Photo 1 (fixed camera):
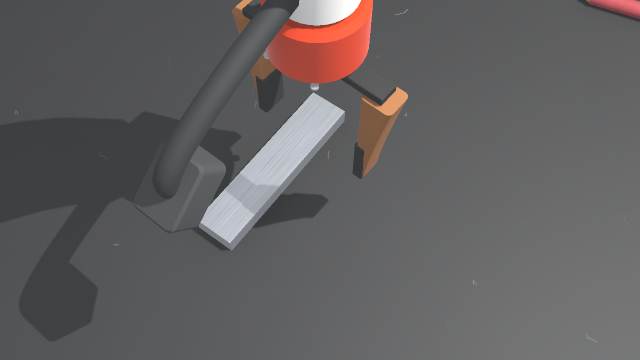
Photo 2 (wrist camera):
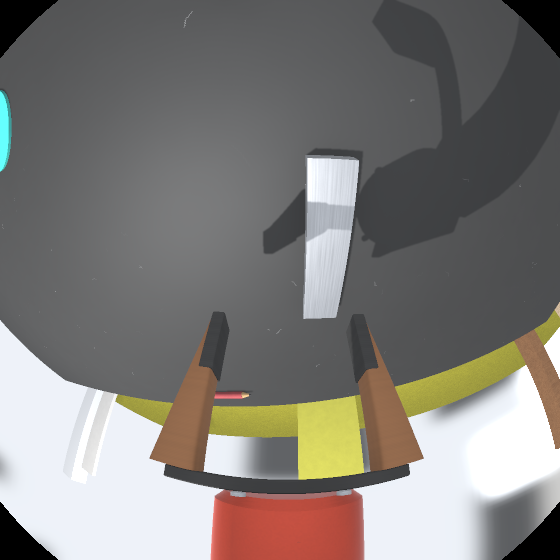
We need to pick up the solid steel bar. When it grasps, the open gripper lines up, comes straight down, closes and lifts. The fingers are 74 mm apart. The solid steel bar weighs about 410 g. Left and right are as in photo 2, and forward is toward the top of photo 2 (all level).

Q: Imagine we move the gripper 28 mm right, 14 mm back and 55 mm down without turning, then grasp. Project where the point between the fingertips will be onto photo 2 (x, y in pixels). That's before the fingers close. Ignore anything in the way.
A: (321, 280)

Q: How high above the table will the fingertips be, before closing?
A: 4 mm

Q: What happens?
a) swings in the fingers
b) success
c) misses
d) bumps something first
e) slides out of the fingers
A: b

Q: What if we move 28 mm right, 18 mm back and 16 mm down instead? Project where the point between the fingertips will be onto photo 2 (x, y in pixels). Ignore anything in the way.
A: (326, 321)

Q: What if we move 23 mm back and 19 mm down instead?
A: (287, 322)

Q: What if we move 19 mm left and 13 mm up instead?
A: (255, 340)

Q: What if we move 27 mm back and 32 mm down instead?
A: (287, 312)
